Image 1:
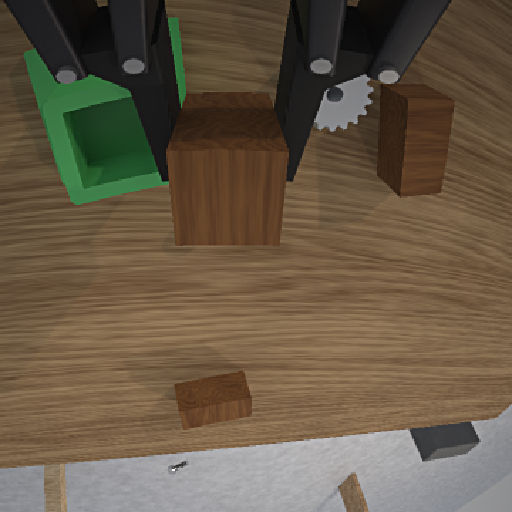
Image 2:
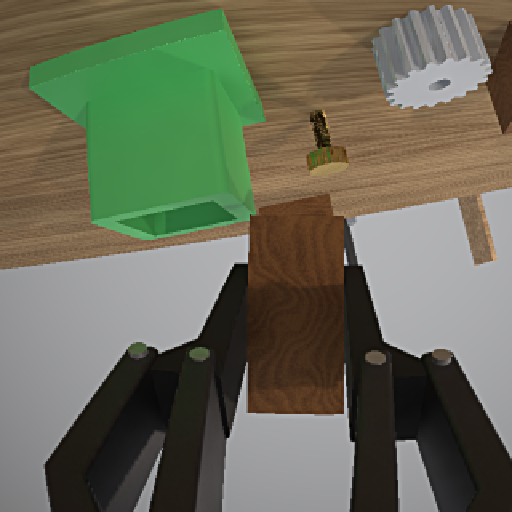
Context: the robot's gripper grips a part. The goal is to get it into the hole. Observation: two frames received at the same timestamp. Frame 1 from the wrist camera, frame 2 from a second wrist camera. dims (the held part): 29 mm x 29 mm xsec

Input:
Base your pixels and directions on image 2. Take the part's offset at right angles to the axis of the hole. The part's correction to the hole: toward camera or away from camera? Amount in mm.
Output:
Away from camera, 9 mm.
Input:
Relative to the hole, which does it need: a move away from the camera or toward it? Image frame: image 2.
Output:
away
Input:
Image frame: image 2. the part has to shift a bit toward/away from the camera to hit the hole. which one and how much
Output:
away, 9 mm
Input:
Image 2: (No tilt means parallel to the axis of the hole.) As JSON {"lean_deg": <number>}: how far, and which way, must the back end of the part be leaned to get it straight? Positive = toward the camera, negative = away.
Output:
{"lean_deg": 2}
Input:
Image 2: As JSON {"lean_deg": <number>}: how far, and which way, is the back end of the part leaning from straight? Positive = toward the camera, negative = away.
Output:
{"lean_deg": -2}
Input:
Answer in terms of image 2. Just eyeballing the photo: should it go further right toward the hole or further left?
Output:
It should go further left.
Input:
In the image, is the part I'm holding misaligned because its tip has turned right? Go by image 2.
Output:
Yes
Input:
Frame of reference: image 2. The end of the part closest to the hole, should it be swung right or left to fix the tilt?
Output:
It should be swung left.
